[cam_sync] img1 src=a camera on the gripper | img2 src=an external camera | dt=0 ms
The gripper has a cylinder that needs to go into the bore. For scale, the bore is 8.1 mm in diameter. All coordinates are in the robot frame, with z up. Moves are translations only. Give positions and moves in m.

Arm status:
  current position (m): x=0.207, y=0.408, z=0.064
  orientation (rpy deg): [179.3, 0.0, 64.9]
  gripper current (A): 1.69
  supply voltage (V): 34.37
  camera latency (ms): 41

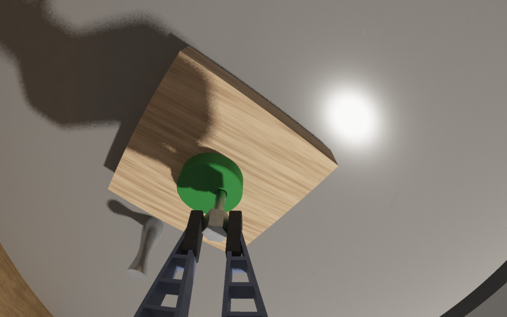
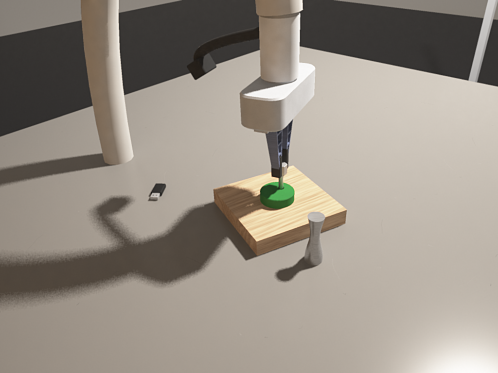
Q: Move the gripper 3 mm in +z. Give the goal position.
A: x=0.207, y=0.408, z=0.067

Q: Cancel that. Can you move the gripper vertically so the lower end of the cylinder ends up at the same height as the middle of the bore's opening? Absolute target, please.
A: x=0.207, y=0.408, z=0.064
